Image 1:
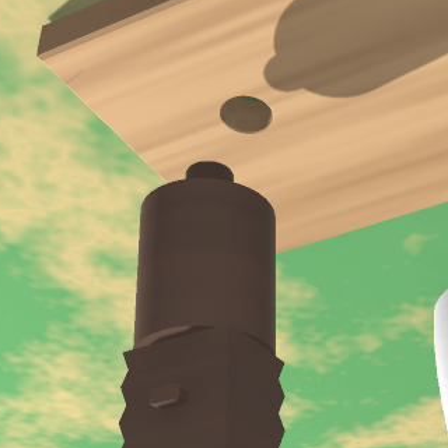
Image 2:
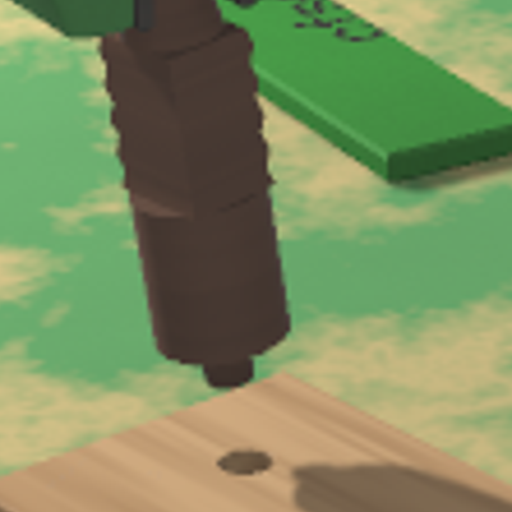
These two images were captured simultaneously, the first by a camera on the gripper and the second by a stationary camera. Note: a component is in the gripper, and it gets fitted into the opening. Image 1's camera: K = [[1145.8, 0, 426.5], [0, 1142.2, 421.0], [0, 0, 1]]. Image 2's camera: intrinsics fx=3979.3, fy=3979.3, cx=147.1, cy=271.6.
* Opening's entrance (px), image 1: [246, 115]
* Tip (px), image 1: [209, 174]
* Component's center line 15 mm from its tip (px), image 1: [206, 312]
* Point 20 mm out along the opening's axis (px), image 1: [234, 282]
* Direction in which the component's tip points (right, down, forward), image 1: [-0.05, -0.92, 0.38]
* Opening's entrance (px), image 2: [246, 461]
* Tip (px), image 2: [230, 378]
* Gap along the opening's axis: 7 mm
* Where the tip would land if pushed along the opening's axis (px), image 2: [234, 447]
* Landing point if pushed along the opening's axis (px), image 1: [214, 118]
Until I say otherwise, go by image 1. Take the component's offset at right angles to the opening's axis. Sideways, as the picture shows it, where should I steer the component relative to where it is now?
Further right
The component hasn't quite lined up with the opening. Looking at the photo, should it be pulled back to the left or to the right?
It should be pulled back to the right.
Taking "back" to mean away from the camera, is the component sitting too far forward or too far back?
too far back
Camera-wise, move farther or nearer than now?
Nearer
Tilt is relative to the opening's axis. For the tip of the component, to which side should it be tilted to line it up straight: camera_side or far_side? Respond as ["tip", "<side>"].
["tip", "far_side"]
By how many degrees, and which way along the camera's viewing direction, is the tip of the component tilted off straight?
5.0° toward the camera
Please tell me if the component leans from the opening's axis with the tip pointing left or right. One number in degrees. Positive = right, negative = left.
-3.1
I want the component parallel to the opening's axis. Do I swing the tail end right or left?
Left
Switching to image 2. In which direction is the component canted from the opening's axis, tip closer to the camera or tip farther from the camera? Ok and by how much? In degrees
3.0 deg farther
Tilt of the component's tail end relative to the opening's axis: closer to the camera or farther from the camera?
Closer
